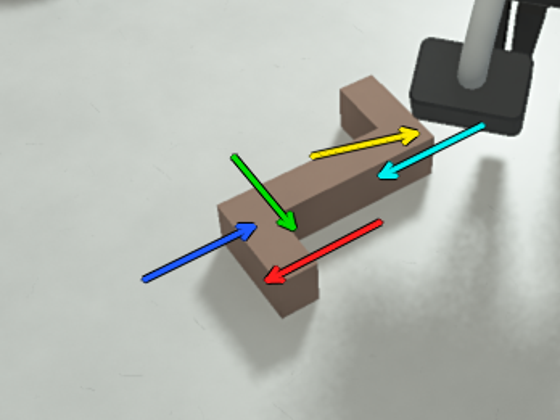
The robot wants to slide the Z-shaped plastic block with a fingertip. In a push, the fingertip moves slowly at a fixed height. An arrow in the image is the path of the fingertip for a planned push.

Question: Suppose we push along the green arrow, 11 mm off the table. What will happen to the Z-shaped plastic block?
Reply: It slides, and turns counterclockwise by about 25° (seen from above).
